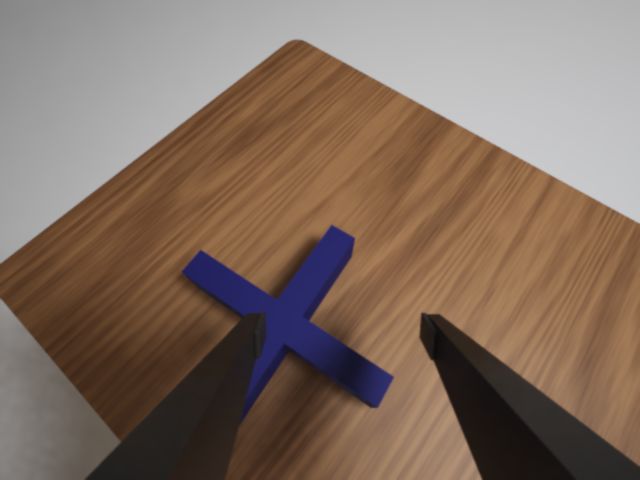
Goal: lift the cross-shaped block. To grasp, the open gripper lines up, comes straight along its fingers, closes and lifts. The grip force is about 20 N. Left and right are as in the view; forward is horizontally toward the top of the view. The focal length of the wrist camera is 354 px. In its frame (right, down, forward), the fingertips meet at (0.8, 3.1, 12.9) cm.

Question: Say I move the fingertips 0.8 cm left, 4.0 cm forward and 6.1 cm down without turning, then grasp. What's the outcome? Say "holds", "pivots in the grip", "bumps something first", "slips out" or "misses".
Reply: bumps something first

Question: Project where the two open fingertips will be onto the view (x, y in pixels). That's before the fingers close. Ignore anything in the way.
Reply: (272, 276) and (370, 276)

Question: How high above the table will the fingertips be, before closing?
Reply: 0.1 cm
